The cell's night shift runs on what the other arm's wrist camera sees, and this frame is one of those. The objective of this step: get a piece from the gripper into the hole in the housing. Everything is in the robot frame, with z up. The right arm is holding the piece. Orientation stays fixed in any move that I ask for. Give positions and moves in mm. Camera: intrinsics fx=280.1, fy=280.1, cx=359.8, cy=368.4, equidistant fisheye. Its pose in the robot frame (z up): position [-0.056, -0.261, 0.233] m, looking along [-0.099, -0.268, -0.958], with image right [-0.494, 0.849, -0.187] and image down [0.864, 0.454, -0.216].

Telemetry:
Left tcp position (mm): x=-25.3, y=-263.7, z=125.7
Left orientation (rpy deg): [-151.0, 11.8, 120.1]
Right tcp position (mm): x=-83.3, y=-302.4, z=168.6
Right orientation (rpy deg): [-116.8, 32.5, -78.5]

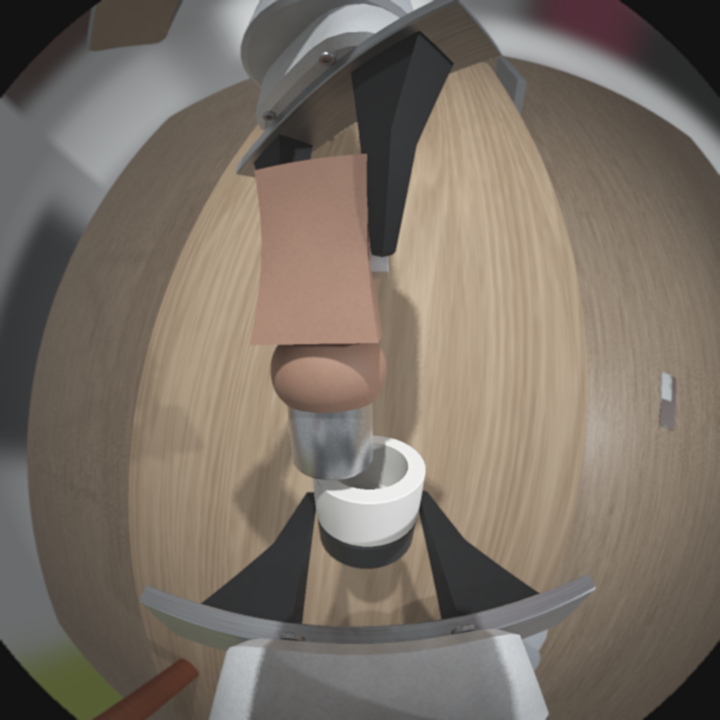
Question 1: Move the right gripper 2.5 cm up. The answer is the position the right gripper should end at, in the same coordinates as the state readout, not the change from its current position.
x=-83.3, y=-302.4, z=193.6
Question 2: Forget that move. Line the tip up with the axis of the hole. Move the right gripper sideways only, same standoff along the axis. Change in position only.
x=-7.4, y=7.9, z=-6.4
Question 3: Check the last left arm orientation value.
[-151.0, 11.8, 120.1]
